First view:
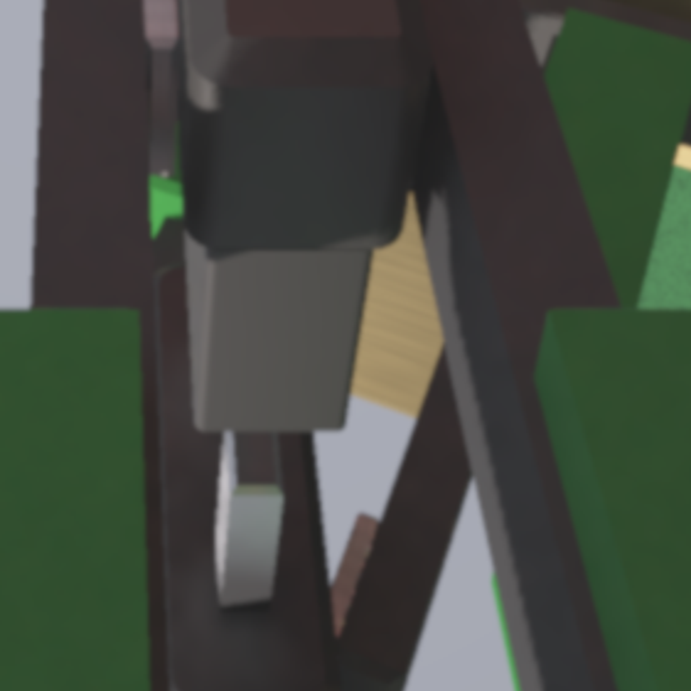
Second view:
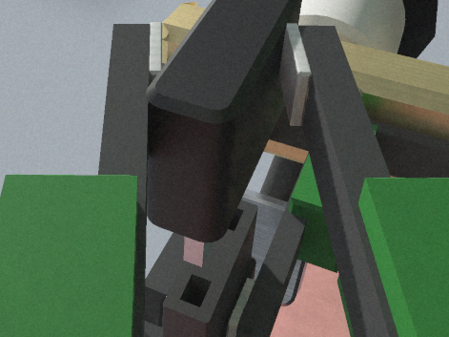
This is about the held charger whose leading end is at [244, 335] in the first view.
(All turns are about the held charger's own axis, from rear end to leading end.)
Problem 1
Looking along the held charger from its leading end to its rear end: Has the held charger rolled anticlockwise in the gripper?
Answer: Yes

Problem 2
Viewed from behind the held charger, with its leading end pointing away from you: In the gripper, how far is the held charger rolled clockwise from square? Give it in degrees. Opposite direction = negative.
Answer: +24

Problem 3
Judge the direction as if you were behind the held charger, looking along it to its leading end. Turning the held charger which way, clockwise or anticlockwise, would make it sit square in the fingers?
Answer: Anticlockwise

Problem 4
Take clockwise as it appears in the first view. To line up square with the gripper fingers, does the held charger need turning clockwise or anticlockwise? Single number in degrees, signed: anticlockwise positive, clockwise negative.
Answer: -24
